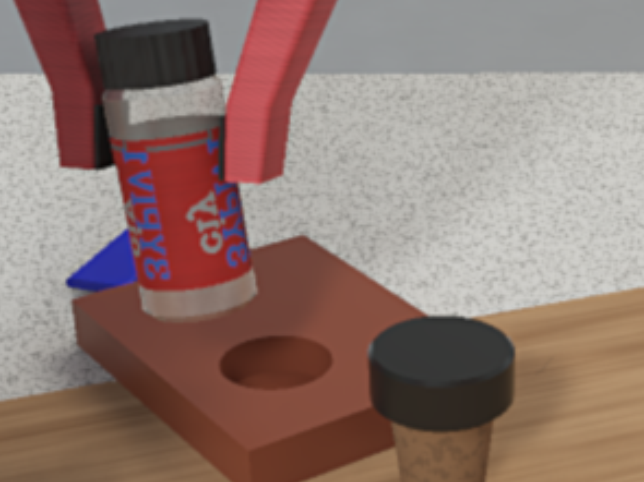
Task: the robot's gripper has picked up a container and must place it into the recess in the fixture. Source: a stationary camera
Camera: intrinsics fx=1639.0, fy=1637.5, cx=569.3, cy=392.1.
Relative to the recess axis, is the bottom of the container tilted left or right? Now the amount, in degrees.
Right, 5 degrees
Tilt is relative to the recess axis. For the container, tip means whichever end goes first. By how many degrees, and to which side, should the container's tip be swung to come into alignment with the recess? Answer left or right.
5 degrees, left
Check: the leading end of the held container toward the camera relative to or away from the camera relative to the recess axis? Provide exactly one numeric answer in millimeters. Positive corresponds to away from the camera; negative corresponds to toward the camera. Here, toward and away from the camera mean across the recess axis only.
-11.2
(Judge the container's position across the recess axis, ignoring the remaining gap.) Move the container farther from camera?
Yes
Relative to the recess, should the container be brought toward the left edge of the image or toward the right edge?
It should be brought toward the right edge.
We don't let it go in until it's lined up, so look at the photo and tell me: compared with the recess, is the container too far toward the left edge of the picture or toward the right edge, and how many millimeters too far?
Toward the left edge, 17.4 mm
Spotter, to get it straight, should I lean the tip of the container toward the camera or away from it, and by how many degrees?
Away from the camera, 11°
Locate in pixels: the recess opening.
(276, 362)
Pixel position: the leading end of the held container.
(201, 306)
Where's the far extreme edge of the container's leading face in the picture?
(202, 293)
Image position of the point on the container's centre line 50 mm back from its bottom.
(165, 106)
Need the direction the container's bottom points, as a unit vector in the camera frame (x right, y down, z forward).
[0.09, 0.93, 0.35]
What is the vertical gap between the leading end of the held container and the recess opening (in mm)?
23.3 mm
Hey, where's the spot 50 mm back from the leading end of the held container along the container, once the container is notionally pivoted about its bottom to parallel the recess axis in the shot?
(183, 114)
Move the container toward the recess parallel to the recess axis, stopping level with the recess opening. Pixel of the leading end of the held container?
(209, 388)
